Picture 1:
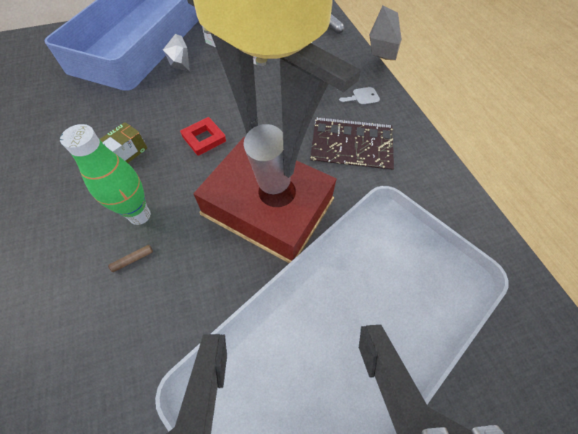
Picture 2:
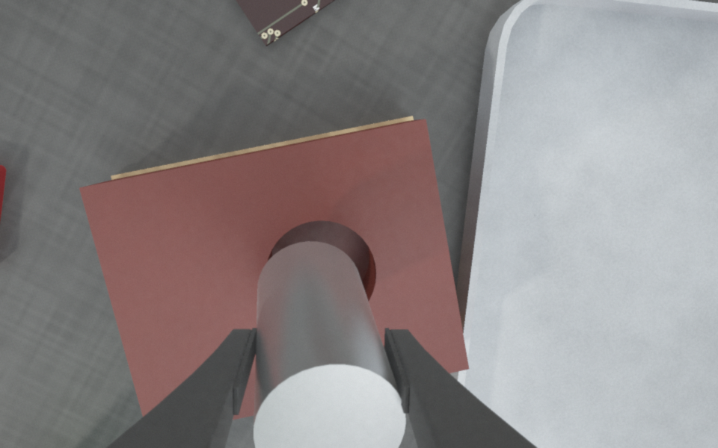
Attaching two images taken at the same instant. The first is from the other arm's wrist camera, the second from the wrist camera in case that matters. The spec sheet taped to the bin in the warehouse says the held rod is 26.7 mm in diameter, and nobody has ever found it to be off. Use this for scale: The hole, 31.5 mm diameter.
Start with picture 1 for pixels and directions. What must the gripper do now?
Swing the held rod's tail end 5 degrees right and 12 degrees away from the camera, pivoting on its tip. Shift the held rod 2.1 mm right and 2.2 mm towards the camera. Then push it straight in.
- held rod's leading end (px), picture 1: [273, 178]
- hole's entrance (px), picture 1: [277, 191]
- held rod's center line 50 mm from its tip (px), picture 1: [265, 145]
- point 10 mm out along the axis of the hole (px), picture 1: [276, 184]
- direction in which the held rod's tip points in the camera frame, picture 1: [0.07, 0.31, 0.95]
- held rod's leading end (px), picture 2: [309, 288]
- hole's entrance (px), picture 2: [321, 275]
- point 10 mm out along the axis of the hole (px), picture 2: [321, 284]
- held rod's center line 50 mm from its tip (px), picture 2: [328, 415]
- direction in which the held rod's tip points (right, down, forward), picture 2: [-0.15, -0.36, 0.92]
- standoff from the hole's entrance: 14.7 mm
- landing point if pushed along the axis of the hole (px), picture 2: [310, 275]
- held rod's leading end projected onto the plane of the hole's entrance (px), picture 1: [274, 189]

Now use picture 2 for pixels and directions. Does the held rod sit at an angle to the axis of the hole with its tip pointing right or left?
left

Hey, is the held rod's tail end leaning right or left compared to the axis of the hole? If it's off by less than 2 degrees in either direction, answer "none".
right
